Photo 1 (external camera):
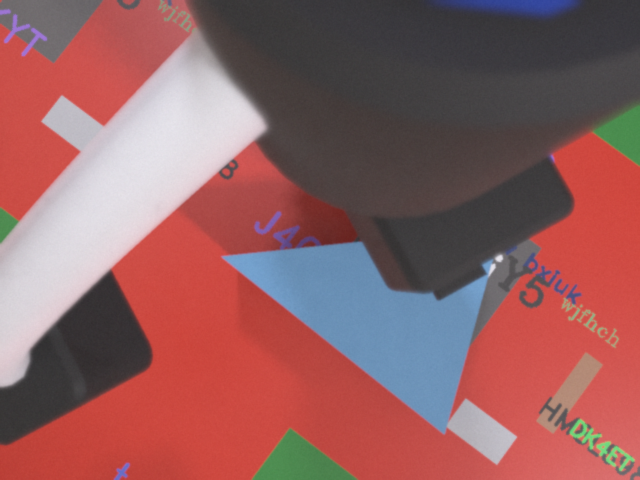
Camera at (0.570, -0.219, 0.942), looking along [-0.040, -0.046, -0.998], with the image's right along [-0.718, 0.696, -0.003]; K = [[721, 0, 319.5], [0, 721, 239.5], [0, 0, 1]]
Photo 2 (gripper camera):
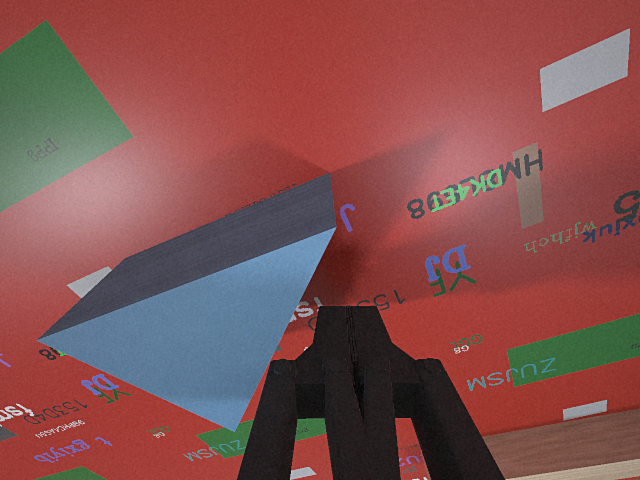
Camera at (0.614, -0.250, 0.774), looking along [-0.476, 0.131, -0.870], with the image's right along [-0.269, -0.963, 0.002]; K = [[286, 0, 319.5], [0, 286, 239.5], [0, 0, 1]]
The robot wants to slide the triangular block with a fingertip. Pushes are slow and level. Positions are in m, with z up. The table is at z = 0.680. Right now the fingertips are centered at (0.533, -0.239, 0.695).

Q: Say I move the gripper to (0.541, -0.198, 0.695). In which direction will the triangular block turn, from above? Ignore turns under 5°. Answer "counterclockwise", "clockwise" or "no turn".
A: clockwise
